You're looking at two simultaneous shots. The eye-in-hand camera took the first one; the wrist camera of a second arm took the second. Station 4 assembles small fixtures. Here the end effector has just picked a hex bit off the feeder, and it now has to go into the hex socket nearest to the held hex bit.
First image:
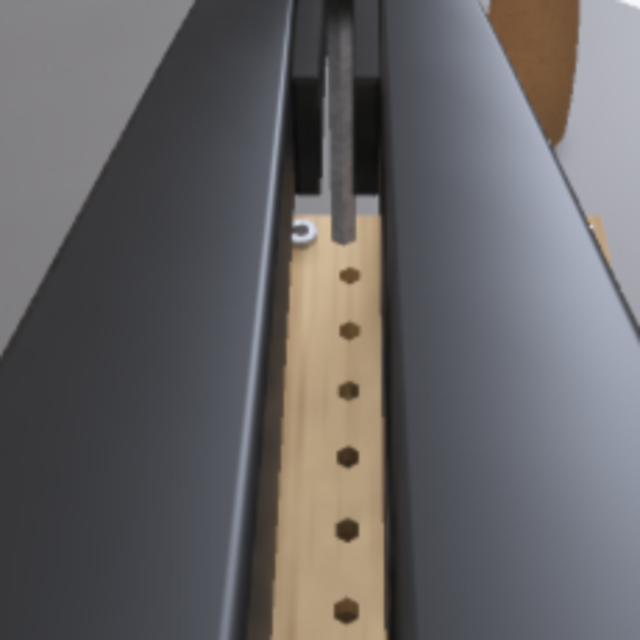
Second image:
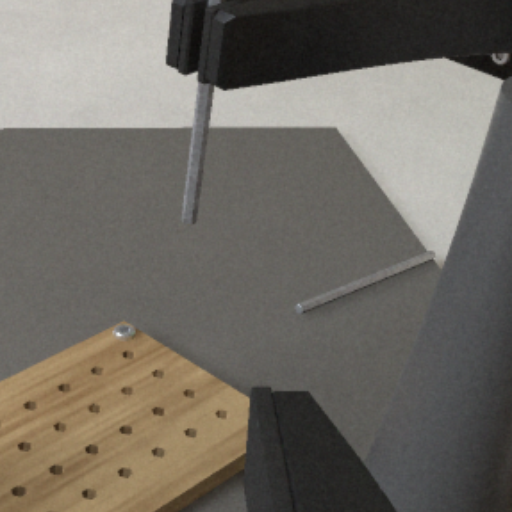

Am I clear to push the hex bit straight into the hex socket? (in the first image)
Yes. It's lined up and straight, so guide it straight in.
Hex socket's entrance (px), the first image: (347, 530)
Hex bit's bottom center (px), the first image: (343, 236)
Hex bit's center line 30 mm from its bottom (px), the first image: (341, 56)
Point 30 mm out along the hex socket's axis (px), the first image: (346, 418)
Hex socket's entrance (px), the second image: (159, 452)
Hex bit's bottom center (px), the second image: (188, 221)
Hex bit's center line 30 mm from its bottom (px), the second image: (205, 94)
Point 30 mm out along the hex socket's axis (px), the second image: (171, 360)
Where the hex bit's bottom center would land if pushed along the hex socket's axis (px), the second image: (159, 452)
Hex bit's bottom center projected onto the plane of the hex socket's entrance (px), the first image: (347, 530)
